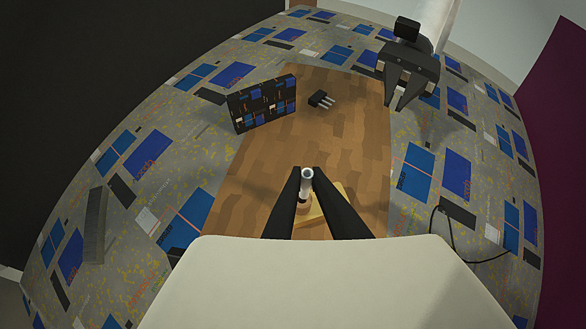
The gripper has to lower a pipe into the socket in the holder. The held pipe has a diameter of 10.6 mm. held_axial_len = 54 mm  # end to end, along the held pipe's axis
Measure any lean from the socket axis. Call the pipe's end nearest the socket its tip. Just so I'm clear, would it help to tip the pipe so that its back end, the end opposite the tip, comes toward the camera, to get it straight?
No
